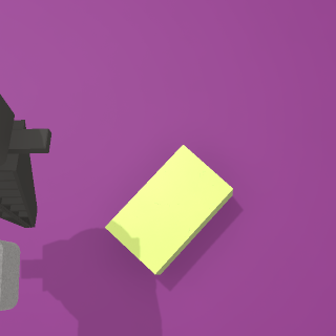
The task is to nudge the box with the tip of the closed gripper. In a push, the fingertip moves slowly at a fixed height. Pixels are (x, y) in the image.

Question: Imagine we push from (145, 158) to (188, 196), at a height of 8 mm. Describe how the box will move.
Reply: It slides, and turns clockwise by about 30° (seen from above).
